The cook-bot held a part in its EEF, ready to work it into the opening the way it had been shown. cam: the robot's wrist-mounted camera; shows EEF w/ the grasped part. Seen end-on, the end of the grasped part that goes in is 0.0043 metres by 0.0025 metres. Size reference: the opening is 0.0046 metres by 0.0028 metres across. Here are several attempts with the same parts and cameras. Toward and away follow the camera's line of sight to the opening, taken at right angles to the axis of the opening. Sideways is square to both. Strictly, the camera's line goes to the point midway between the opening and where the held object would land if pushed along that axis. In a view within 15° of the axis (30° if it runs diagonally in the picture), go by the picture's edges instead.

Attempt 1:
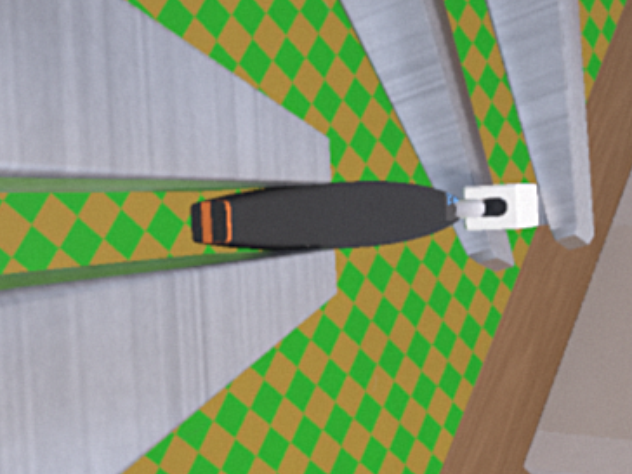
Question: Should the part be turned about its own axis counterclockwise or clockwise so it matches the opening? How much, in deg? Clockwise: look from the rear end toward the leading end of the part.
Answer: 0°
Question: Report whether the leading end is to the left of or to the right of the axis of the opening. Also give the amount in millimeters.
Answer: 0 mm
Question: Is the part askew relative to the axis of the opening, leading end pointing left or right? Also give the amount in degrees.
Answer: 0°
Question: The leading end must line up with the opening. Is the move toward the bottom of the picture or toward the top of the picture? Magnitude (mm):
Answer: 0 mm
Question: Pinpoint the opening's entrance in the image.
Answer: [491, 207]
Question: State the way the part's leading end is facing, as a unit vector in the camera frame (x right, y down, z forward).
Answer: [0.46, -0.04, 0.89]
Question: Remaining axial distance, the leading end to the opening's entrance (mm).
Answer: Hard to tell when looking along the axis: about 0 to 14 mm. A side view would settle it.

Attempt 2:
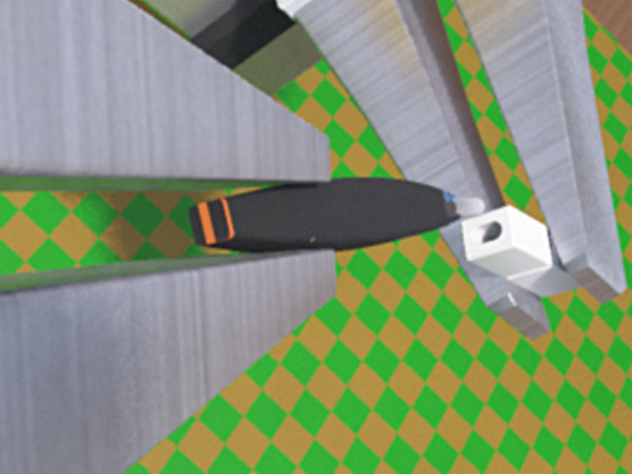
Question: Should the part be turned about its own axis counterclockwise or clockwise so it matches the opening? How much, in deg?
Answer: counterclockwise, 1°
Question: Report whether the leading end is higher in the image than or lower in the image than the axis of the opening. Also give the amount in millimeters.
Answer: higher, 2 mm
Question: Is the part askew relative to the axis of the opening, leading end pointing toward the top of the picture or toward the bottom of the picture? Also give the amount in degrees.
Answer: up, 8°
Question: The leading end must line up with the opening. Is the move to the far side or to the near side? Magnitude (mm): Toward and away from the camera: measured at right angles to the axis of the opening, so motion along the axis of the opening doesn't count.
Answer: far side, 3 mm
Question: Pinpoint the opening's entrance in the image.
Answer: [486, 232]
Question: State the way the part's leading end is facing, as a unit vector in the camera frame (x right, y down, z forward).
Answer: [0.46, -0.04, 0.89]
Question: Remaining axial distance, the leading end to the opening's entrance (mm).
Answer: 11 mm

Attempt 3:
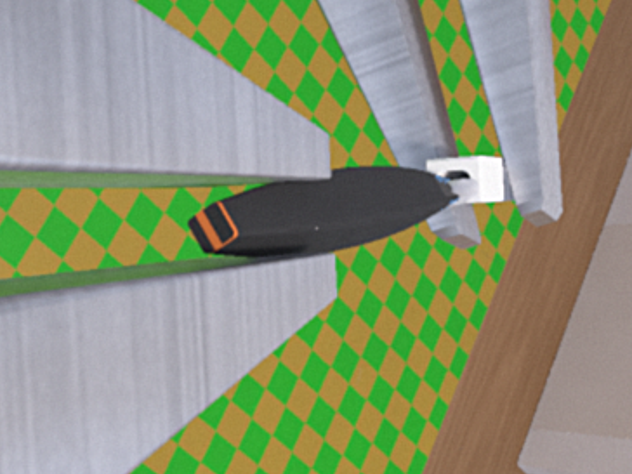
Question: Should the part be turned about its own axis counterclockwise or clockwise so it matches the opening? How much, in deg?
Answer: clockwise, 29°
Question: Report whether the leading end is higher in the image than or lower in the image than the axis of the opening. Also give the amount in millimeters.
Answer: lower, 1 mm
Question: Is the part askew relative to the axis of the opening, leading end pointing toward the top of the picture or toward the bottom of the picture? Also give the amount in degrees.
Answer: up, 2°
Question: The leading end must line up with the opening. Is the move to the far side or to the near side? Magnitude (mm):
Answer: far side, 3 mm
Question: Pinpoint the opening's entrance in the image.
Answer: [453, 180]
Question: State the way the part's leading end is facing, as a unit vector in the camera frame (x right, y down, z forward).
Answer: [0.45, -0.08, 0.89]
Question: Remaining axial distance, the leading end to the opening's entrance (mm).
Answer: 4 mm

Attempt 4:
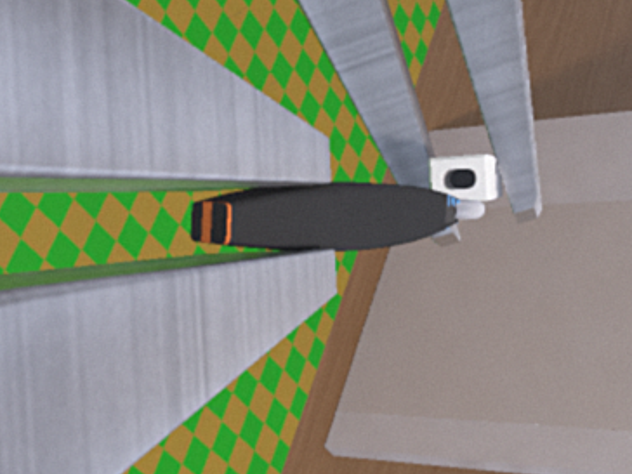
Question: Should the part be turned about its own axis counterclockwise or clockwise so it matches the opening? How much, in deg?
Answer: counterclockwise, 7°
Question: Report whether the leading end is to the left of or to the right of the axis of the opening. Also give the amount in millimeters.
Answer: right, 2 mm
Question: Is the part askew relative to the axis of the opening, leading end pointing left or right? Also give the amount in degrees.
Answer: right, 10°
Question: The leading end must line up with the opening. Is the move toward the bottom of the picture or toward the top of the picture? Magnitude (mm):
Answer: up, 4 mm
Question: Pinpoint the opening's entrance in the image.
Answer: [458, 179]
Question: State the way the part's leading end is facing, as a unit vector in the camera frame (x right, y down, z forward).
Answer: [0.46, -0.04, 0.89]
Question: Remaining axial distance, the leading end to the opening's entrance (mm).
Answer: Hard to tell when looking along the axis: about 0 to 5 mm. A side view would settle it.
